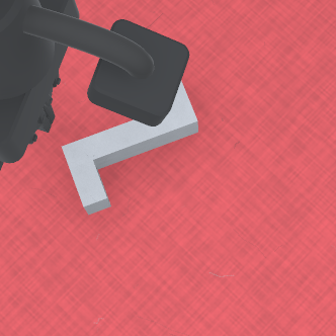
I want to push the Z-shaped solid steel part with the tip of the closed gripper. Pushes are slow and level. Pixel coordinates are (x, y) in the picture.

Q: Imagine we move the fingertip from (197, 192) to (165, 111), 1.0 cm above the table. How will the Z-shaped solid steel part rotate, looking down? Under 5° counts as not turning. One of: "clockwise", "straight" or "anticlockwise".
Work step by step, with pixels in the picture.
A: In the picture, it goes mostly up.
The center of mass is at (131, 139).
The push's line passes right of the center of mass.
Pushing up, right of the center of mass, turns it counterclockwise.
Answer: anticlockwise
